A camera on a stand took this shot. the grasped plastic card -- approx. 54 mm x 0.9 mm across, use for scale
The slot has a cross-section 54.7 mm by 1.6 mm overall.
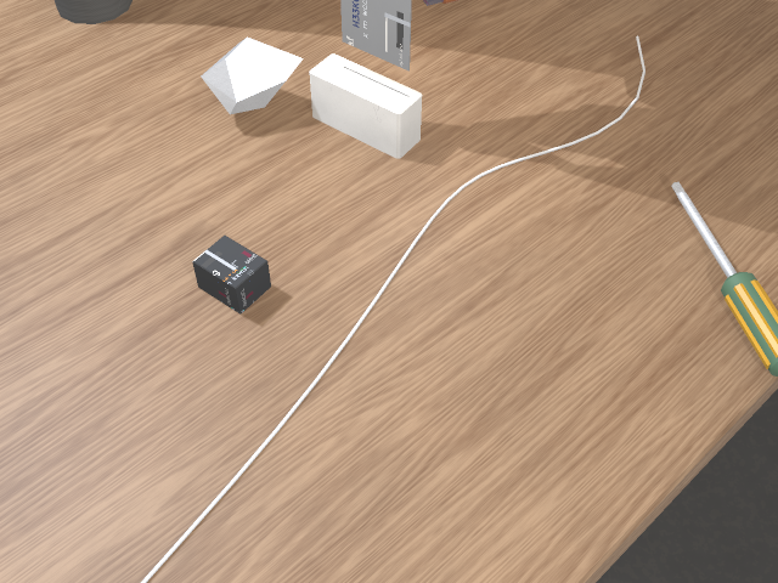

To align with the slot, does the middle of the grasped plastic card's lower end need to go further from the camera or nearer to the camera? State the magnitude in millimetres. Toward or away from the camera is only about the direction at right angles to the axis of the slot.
0.0 mm

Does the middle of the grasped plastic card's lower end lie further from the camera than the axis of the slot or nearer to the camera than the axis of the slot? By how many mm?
0.0 mm

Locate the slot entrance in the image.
[375, 81]

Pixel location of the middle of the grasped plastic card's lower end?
[375, 56]

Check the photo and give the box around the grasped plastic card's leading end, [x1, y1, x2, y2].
[343, 41, 407, 70]

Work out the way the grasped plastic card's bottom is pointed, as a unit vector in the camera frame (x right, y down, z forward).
[-0.01, 0.65, 0.76]

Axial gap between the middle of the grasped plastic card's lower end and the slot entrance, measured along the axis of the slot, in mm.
20.0 mm

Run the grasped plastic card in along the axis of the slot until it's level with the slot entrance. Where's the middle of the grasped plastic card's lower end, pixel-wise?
[375, 81]
